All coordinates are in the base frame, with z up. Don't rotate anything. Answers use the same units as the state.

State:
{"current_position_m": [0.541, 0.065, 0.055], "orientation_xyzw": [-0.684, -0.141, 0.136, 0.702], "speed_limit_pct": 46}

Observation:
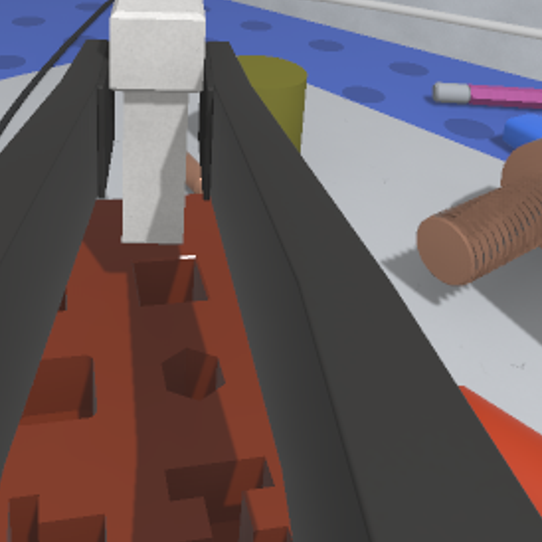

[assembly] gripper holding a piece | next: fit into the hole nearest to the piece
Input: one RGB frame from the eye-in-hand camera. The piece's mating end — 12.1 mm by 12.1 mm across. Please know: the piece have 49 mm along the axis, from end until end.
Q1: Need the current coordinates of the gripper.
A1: [0.541, 0.065, 0.055]

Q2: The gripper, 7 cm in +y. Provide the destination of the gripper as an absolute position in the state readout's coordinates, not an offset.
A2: [0.541, 0.135, 0.055]

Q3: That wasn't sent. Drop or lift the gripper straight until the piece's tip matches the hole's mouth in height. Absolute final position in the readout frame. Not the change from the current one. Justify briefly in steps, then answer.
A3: Now at [0.541, 0.065, 0.055]
Move by [0.000, 0.000, -0.012]
x: 0.541 + 0.000 = 0.541
y: 0.065 + 0.000 = 0.065
z: 0.055 - 0.012 = 0.043
Final answer: [0.541, 0.065, 0.043]
